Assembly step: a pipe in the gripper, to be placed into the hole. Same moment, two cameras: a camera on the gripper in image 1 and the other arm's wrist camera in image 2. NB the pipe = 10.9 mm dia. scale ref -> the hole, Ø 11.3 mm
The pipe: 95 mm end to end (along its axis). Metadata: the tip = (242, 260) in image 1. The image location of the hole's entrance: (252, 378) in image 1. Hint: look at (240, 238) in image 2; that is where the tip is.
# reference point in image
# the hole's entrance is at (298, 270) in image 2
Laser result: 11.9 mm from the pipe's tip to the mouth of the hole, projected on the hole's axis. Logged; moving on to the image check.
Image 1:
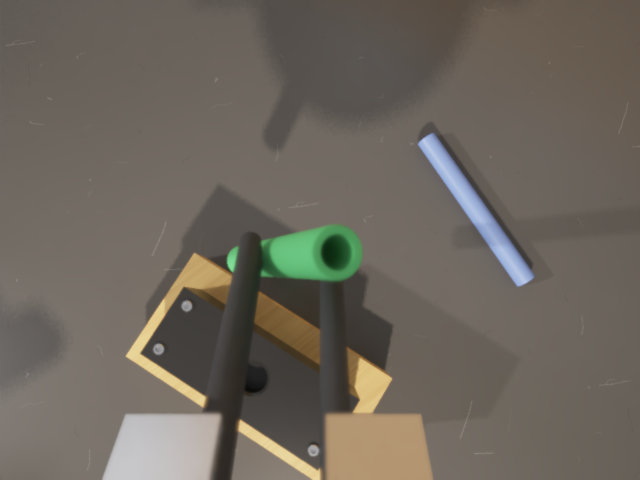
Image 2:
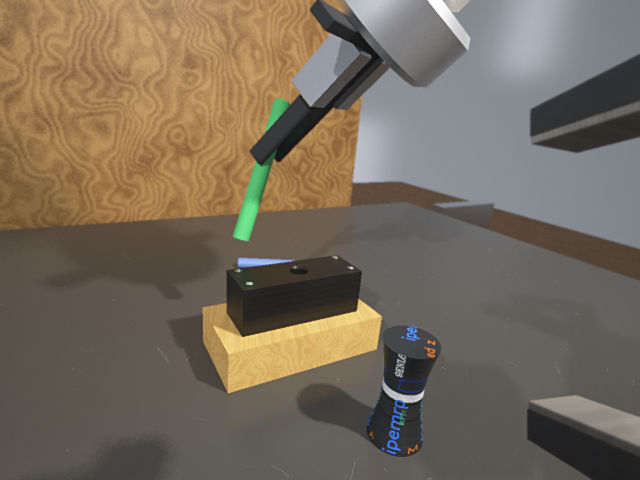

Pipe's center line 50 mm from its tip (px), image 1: (277, 257)
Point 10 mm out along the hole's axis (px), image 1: (248, 382)
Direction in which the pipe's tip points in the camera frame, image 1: [-0.34, 0.05, 0.94]
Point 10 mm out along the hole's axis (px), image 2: (299, 255)
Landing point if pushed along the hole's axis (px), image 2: (240, 255)
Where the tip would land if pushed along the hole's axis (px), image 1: (246, 263)
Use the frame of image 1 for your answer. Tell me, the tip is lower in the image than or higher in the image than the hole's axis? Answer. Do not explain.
Higher
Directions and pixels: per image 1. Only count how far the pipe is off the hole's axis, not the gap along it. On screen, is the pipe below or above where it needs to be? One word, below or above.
above
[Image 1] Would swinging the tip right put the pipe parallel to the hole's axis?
Yes
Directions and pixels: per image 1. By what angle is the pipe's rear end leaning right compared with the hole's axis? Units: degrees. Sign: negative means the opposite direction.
+19.9
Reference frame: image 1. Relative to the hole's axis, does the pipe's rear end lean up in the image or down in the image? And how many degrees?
Down, 4.1°
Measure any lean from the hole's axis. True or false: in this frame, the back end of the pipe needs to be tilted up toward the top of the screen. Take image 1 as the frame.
True
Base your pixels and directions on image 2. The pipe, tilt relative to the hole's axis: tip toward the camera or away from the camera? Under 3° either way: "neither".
Toward
